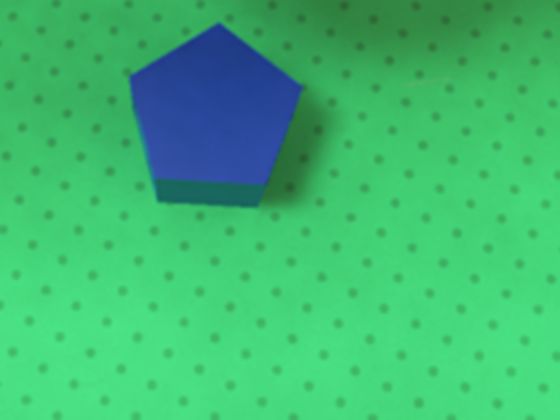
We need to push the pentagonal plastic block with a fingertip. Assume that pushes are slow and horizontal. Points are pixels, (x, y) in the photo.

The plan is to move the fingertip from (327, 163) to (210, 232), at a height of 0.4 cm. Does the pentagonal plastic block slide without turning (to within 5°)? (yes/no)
no
